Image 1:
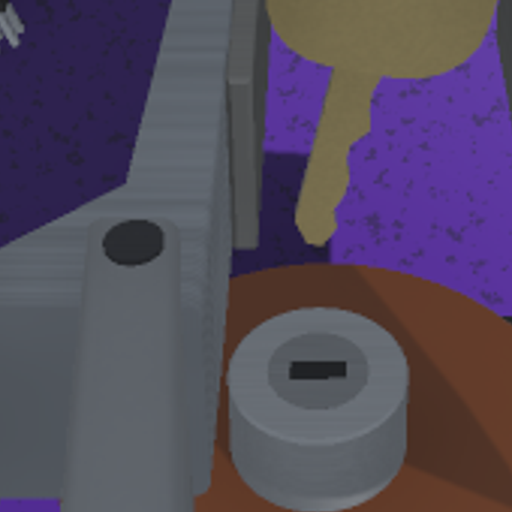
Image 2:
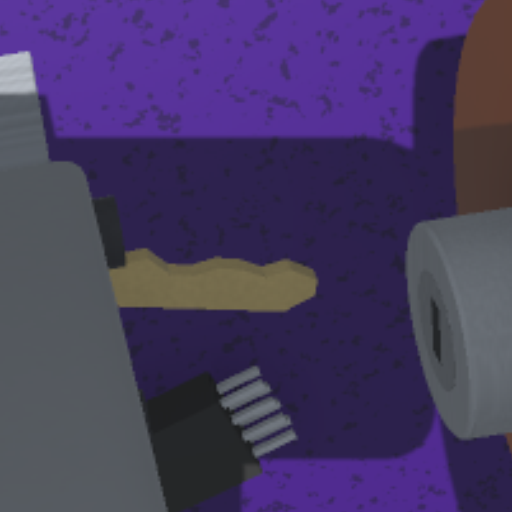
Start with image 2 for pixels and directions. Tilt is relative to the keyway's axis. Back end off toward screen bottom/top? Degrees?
Toward screen top, 11°

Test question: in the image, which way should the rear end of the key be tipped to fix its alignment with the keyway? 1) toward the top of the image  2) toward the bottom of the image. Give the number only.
2

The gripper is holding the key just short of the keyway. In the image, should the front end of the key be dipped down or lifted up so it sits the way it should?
up

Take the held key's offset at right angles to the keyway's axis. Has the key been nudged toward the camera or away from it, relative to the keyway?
Away from it

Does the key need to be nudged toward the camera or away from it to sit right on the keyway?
Toward it

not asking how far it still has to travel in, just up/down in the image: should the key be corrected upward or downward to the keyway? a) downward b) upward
a

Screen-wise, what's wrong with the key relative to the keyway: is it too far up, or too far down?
It's too far up on the screen.

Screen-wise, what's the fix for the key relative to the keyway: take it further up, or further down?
Take it further down on the screen.

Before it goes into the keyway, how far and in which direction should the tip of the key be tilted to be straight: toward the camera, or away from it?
6° toward the camera

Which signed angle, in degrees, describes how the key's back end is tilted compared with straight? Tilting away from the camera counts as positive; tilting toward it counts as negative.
-6°

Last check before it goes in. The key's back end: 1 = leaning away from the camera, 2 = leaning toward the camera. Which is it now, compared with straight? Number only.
2
